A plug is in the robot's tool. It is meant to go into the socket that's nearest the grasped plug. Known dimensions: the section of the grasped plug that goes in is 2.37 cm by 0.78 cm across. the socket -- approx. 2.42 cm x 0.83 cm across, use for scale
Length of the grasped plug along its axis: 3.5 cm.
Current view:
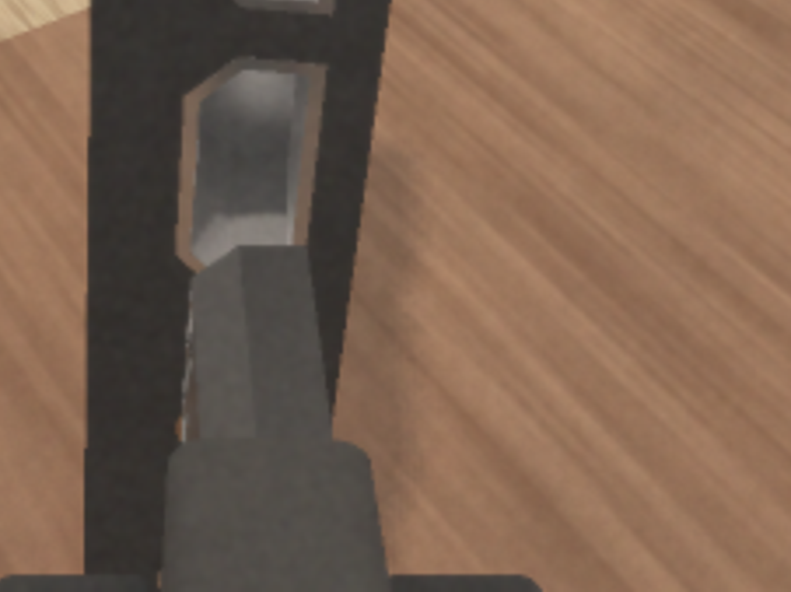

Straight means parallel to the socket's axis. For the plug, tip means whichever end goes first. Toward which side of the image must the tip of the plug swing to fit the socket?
Right
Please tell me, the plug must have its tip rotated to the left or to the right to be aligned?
To the right.
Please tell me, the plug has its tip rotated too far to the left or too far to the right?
Too far to the left.
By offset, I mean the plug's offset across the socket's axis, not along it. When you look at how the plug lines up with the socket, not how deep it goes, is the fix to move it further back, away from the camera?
No
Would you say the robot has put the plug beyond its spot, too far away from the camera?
Yes
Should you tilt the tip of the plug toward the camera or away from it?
away
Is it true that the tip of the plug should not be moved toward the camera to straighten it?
Yes
